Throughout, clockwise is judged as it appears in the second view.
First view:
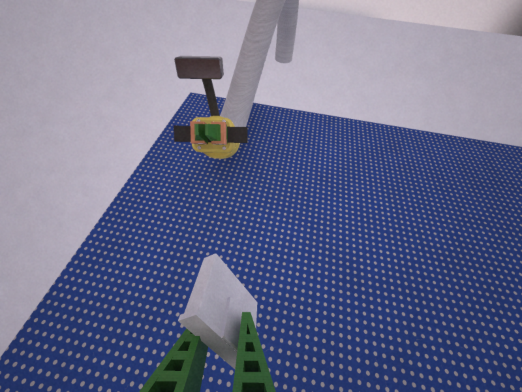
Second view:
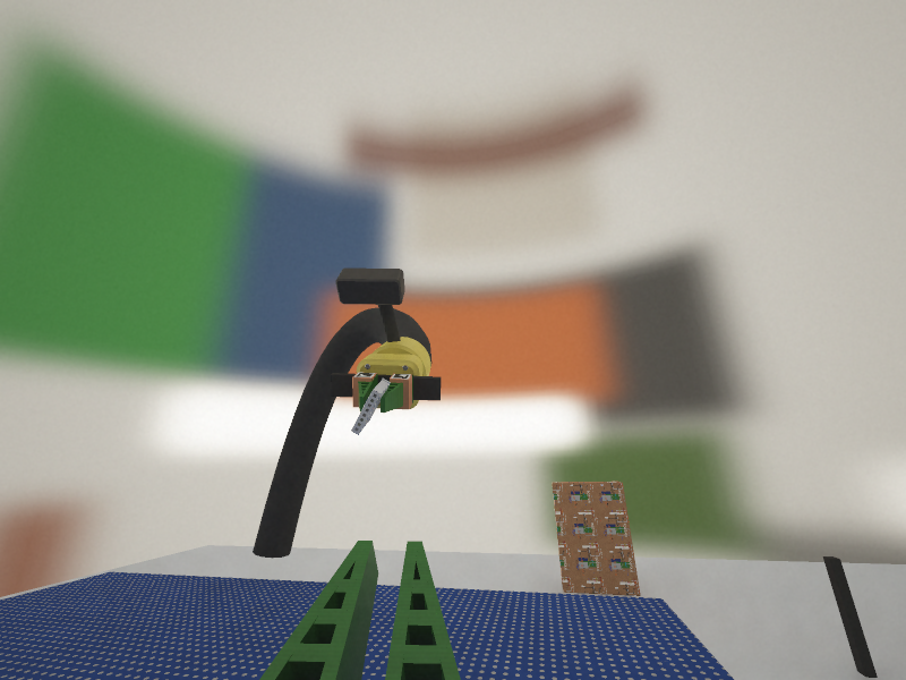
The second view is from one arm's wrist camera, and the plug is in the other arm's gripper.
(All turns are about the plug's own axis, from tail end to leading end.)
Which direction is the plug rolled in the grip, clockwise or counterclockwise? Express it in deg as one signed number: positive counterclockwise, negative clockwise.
-27.8

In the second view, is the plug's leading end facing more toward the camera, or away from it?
Toward
